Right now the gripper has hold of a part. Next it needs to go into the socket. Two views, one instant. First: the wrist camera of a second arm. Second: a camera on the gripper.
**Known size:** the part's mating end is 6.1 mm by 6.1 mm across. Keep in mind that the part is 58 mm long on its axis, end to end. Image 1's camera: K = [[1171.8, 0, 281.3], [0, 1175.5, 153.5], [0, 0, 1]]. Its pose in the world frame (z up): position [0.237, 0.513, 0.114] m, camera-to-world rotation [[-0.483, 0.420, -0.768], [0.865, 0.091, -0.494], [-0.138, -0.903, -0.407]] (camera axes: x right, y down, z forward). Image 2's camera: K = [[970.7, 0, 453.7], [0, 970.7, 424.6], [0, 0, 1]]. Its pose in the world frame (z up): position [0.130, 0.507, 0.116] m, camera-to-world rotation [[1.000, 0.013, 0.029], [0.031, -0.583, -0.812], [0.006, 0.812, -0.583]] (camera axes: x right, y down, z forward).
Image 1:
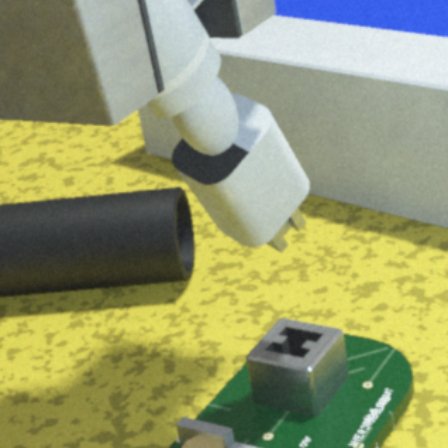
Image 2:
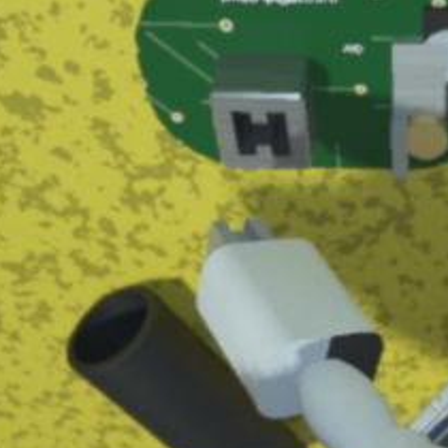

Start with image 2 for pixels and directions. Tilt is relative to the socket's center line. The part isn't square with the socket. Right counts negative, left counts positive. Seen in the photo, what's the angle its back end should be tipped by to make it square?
28.5°
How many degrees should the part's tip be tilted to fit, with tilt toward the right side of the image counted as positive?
28.5°
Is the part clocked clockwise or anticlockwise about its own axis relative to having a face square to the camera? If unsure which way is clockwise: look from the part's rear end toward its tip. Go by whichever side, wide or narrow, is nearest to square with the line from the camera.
Clockwise
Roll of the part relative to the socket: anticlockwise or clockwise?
Clockwise
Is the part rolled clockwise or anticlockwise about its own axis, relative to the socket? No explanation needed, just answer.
Clockwise
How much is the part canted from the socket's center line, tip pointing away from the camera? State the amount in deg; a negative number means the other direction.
11.7
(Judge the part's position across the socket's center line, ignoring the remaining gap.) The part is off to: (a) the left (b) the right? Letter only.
a
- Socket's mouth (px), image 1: (294, 341)
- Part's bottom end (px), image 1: (280, 230)
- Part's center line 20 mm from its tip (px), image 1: (232, 156)
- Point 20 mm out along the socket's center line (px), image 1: (276, 229)
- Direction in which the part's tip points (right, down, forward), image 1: [0.33, 0.56, 0.76]
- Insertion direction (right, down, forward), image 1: [0.14, 0.90, 0.41]
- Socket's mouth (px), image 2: (261, 134)
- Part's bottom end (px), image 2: (231, 240)
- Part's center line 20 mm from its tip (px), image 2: (304, 348)
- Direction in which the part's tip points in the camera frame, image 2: [-0.51, -0.68, 0.52]
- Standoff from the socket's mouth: 19 mm
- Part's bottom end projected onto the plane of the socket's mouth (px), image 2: (249, 137)
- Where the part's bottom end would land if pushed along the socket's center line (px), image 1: (296, 336)
